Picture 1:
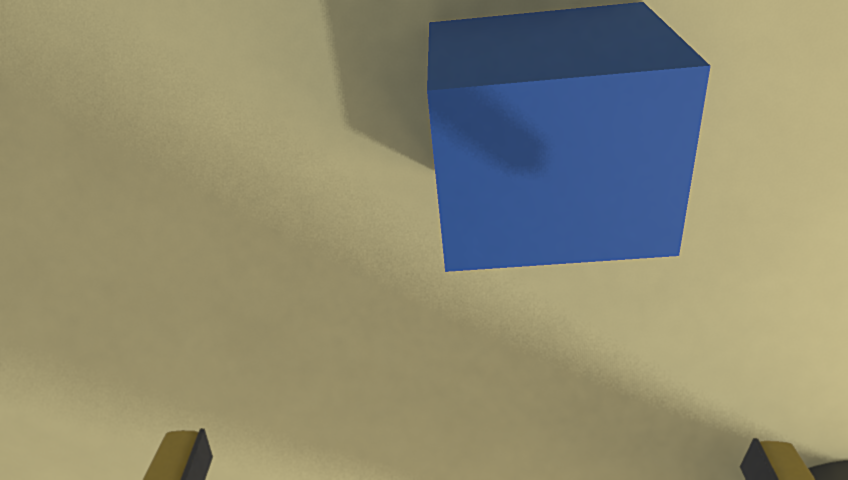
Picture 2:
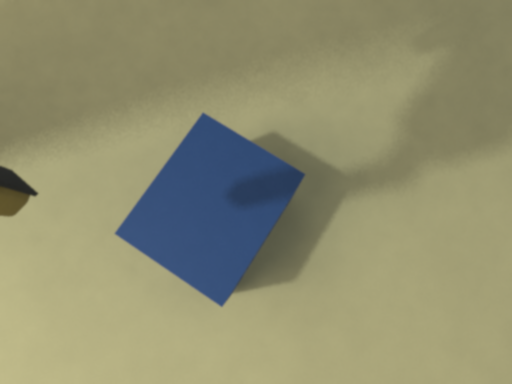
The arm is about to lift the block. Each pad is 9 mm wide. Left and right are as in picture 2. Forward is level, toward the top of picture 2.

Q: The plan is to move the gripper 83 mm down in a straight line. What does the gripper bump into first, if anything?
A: The block
